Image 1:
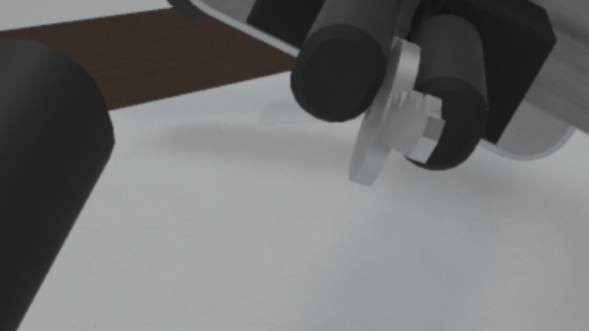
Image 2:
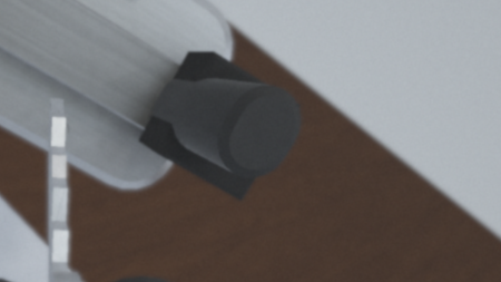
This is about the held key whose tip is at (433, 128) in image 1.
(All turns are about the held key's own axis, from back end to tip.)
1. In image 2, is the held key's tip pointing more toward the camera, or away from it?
Away

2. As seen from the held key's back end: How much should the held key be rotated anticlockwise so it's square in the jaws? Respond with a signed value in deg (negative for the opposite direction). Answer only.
6.4
